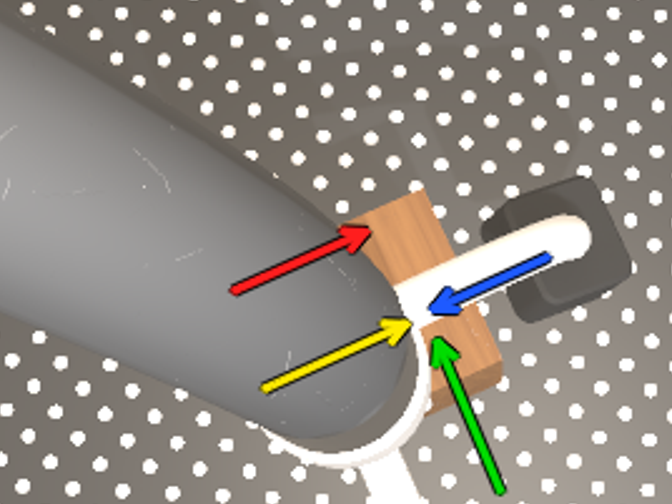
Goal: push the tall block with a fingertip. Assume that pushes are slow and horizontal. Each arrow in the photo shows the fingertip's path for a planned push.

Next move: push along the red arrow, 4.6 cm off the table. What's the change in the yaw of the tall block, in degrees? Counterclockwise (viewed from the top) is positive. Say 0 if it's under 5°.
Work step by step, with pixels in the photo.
The push goes from [234, 290] to [365, 231].
In the photo, it goes mostly right.
The center of mass is at [422, 308].
The push's line passes above the center of mass.
Pushing right, above the center of mass, turns it clockwise.
Answer: -18
